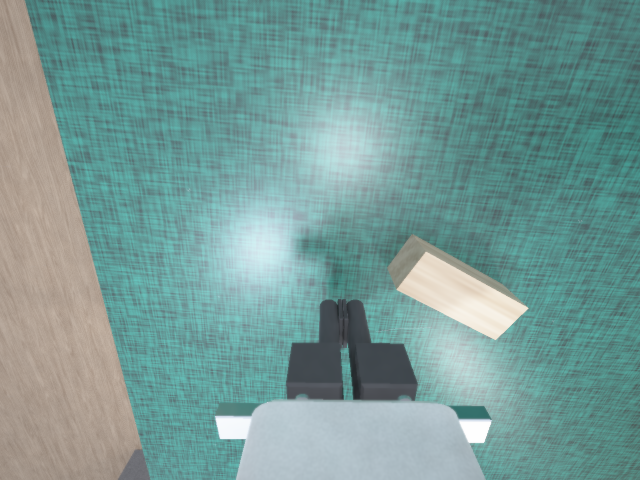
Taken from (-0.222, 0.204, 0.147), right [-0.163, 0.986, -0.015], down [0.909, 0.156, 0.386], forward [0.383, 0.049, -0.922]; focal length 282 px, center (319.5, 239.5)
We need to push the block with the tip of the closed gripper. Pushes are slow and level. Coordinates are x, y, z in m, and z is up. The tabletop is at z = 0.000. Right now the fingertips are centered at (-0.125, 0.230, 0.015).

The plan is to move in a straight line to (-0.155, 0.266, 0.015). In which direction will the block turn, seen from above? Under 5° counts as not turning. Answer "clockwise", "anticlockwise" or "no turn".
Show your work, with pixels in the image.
The push goes from (341, 312) to (418, 275).
In the image, it goes mostly right.
The center of mass is at (453, 286). Projected to the push's height, it's at (456, 290).
The push's line passes above the center of mass.
Pushing right, above the center of mass, turns it clockwise.
Answer: clockwise

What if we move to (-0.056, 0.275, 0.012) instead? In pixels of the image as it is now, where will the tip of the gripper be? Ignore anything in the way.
(386, 400)

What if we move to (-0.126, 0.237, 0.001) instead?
(351, 298)

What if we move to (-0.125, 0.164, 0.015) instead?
(224, 295)

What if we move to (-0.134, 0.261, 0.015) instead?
(397, 306)

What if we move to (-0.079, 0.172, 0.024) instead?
(230, 369)

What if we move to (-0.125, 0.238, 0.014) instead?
(354, 313)
